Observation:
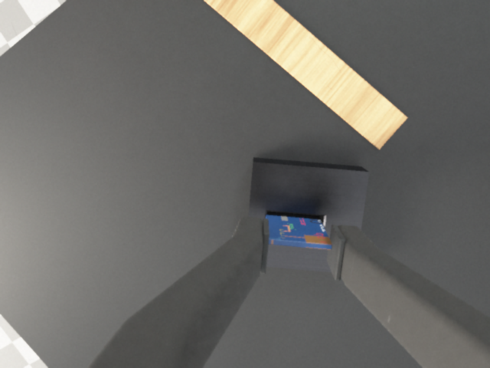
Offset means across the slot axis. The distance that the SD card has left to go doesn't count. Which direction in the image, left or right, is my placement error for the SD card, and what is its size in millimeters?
Left, 1 mm
